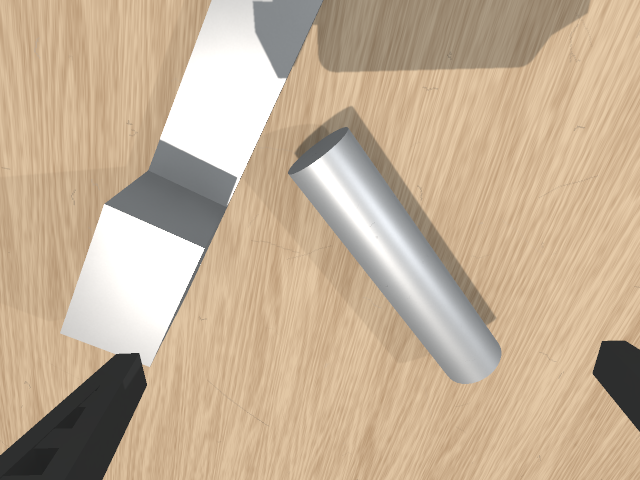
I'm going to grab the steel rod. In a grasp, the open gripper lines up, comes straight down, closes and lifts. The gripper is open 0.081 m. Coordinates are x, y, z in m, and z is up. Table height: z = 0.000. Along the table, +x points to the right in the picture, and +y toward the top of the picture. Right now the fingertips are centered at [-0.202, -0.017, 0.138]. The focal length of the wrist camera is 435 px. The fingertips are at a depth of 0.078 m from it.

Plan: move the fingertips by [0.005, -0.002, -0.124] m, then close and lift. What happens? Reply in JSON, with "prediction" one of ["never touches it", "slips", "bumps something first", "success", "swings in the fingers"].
{"prediction": "swings in the fingers"}
